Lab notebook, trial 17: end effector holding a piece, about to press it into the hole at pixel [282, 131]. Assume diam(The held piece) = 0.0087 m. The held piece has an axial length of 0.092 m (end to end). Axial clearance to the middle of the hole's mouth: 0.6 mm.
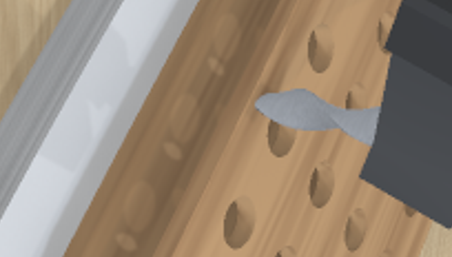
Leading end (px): (268, 102)
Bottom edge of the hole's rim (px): (279, 157)
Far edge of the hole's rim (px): (296, 133)
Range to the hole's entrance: 20.7 cm
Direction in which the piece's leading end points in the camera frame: [-0.70, -0.25, 0.67]
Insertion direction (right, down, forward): [-0.77, -0.18, 0.62]
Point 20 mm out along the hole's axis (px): (360, 143)
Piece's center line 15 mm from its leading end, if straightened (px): (327, 109)
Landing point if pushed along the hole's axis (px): (265, 101)

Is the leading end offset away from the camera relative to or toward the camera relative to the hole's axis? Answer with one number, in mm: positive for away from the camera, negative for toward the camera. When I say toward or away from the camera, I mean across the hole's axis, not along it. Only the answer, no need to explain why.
-7.9

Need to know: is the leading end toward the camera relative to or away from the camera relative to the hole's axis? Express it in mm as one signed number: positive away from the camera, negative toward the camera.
-7.9

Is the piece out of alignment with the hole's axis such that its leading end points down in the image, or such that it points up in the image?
Up

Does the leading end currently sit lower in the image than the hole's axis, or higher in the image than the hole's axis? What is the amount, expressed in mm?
6.0 mm higher

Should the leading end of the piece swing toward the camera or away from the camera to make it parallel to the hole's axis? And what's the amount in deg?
5° toward

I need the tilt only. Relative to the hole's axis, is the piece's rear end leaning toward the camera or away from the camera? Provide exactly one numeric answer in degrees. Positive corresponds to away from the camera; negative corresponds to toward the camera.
-5
